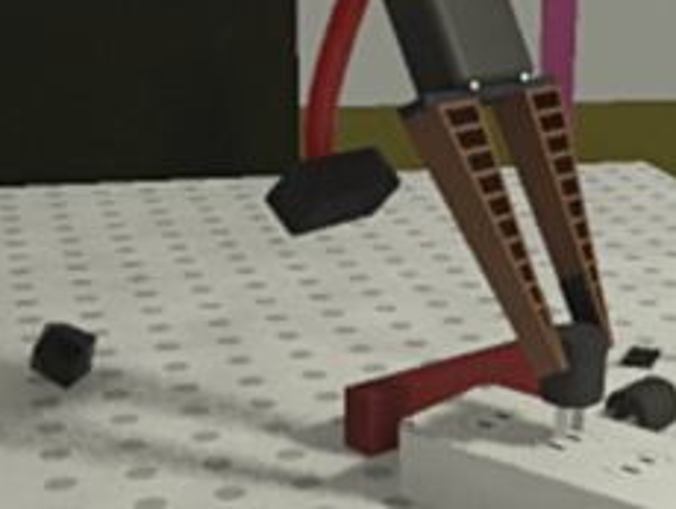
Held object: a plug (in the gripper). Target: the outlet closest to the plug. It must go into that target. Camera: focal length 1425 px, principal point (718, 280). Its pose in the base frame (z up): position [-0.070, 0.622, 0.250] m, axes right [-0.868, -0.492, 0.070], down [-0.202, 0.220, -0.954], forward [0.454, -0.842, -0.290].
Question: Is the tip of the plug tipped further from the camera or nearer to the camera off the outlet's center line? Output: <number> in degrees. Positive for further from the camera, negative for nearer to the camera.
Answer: -3

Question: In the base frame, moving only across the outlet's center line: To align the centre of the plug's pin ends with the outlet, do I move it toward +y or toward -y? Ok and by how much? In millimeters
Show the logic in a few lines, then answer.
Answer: Move to the right ≈ -1.8 mm, along [-0.83, -0.56, 0.00]
Move further from the camera ≈ -0.3 mm, along [0.56, -0.83, 0.00]
y: -1.8 × -0.56 + -0.3 × -0.83 = 1.3 mm
=> +y, 1.3 mm

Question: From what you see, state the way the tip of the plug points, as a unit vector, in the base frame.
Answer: [0.00, 0.06, -1.00]

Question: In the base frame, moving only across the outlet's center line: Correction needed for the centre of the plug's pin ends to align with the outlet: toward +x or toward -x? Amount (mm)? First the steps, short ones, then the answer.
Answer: Move to the right ≈ -1.8 mm, along [-0.83, -0.56, 0.00]
Move further from the camera ≈ -0.3 mm, along [0.56, -0.83, 0.00]
x: -1.8 × -0.83 + -0.3 × 0.56 = 1.3 mm
=> +x, 1.3 mm

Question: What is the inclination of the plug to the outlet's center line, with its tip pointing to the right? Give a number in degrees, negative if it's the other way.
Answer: -2

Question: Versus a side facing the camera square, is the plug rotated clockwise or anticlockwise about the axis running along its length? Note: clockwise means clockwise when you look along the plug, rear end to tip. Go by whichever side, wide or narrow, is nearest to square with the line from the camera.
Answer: clockwise

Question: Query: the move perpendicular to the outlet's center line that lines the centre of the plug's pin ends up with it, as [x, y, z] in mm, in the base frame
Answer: [1.3, 1.3, 0.0]

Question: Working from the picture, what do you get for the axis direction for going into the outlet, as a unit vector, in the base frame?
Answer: [0.00, 0.00, -1.00]
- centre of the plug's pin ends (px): (568, 435)
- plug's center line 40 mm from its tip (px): (575, 348)
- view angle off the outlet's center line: 66 deg
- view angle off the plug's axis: 70 deg
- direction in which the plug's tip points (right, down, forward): [-0.10, 0.97, 0.24]
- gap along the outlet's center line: 3.3 mm
